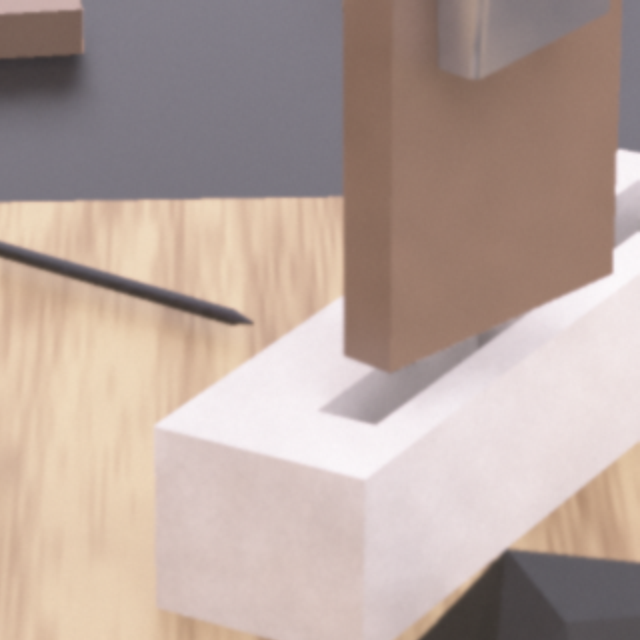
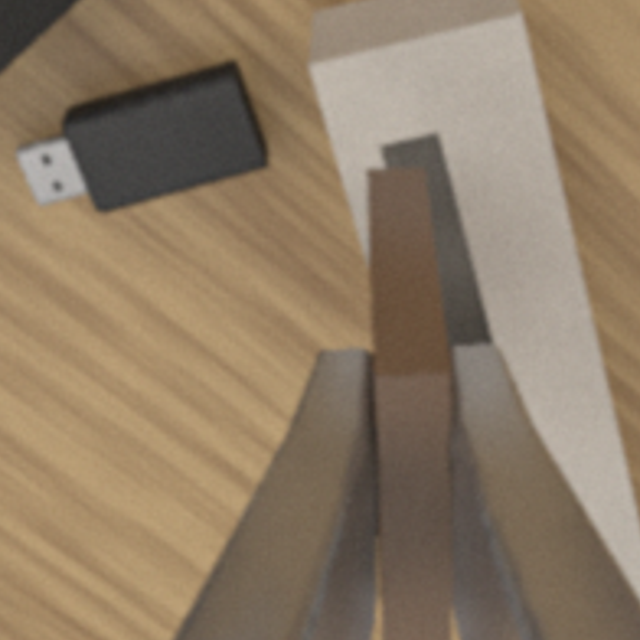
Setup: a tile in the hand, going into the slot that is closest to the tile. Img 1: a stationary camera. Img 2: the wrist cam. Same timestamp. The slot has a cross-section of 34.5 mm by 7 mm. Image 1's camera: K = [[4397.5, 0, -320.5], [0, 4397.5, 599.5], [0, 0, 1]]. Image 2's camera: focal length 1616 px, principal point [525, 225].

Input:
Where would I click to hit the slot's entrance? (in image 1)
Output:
[429, 357]
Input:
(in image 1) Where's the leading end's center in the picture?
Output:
[480, 315]
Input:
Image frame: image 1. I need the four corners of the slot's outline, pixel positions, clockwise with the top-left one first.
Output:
[315, 411], [479, 293], [537, 306], [376, 425]
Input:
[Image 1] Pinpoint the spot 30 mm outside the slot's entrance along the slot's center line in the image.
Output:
[434, 85]
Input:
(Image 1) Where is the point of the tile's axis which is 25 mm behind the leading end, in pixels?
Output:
[484, 85]
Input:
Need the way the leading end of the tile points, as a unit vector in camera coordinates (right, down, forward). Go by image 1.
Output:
[0.07, 0.89, 0.45]
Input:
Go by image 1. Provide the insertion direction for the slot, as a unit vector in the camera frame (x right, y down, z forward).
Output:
[0.06, 0.89, 0.46]
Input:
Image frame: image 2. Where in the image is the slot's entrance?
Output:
[444, 270]
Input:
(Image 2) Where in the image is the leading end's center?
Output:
[398, 304]
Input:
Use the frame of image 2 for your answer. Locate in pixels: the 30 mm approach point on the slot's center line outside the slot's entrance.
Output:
[459, 398]
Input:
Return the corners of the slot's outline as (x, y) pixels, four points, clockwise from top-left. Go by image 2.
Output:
[379, 146], [438, 131], [505, 386], [450, 399]
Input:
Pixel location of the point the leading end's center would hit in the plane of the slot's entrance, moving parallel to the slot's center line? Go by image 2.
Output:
[397, 281]
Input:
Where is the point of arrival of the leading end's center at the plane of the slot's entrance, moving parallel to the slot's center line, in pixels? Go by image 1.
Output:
[478, 369]
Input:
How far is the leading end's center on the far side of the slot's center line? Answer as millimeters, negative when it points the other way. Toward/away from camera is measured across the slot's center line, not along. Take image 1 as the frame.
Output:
-3
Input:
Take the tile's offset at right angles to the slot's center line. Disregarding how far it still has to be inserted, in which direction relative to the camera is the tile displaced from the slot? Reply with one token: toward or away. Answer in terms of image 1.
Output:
toward
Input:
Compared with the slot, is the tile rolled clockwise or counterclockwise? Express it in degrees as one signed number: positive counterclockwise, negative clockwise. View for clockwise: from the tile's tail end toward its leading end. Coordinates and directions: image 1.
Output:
-13
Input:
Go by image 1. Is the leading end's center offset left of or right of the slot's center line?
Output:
Right
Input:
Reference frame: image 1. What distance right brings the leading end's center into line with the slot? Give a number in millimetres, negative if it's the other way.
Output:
-5
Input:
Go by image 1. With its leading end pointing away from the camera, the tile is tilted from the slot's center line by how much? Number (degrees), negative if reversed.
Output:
0
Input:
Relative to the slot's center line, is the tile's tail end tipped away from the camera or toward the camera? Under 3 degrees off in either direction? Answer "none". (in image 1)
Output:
none
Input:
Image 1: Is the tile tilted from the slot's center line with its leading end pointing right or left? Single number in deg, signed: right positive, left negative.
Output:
0
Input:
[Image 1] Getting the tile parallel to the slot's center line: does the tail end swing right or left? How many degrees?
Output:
0 degrees
